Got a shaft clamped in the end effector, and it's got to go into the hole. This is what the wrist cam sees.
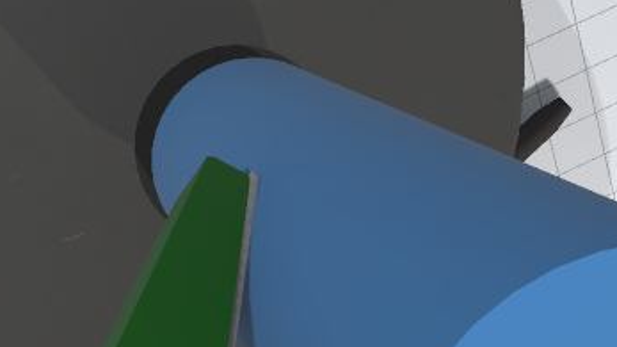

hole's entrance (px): (238, 147)
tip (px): (254, 160)
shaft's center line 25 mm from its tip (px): (289, 191)
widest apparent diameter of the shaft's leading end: 204 px
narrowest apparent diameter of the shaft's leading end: 198 px
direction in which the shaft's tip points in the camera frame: [-0.26, -0.20, 0.94]
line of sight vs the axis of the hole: 8°
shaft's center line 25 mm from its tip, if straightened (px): (277, 182)
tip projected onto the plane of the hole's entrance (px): (250, 156)
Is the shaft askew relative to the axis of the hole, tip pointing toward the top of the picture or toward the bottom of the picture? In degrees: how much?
up, 3°
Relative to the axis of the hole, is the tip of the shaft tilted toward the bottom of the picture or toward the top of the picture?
up
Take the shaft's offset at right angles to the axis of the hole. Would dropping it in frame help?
No
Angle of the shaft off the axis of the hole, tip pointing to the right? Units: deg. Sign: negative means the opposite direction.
-4
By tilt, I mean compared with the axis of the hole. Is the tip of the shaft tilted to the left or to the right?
The tip is tilted to the left.
